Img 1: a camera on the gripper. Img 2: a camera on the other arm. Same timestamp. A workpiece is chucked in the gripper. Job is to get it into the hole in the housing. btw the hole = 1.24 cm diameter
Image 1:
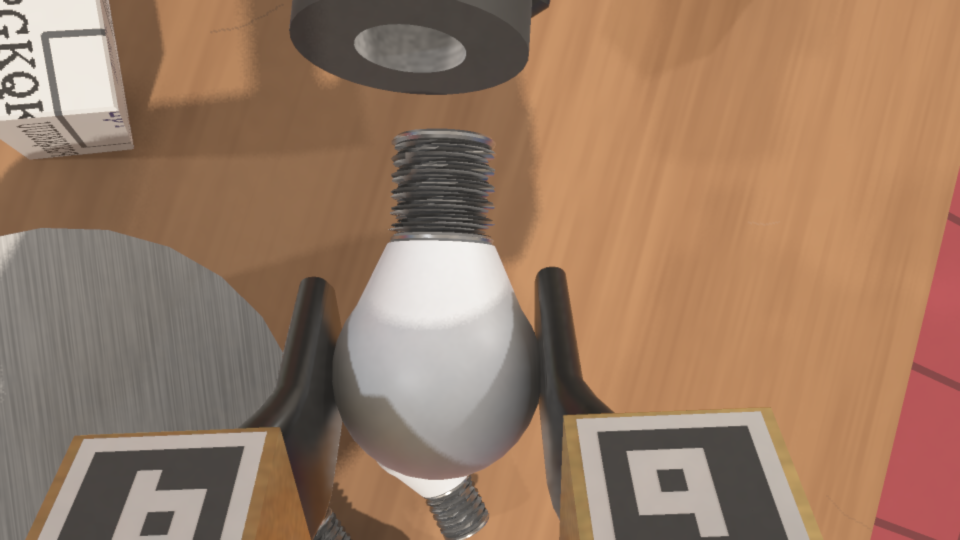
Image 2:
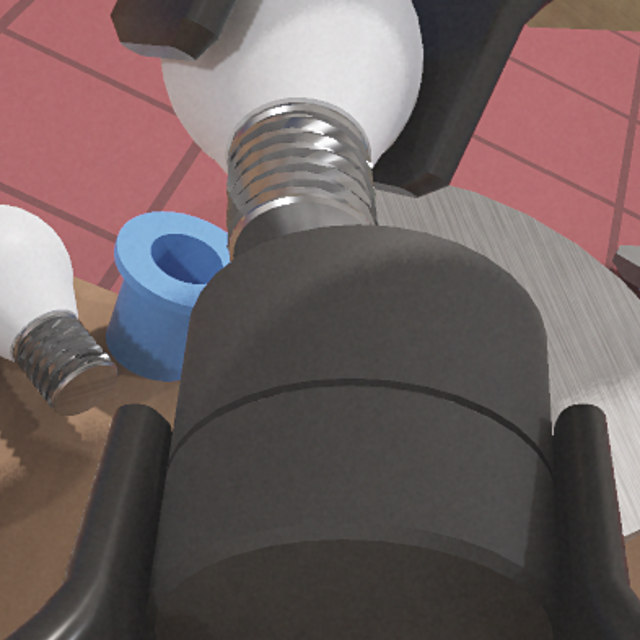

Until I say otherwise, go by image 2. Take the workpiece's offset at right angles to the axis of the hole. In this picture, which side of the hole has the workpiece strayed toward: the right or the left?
It has strayed toward the left.
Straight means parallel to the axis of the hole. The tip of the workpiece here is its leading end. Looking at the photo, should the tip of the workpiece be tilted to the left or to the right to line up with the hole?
To the left.
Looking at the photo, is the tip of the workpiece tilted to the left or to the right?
To the right.
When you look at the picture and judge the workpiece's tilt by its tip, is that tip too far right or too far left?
The tip is too far right.
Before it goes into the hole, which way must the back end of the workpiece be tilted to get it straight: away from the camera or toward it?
The back end must be tilted 3.8° toward the camera.
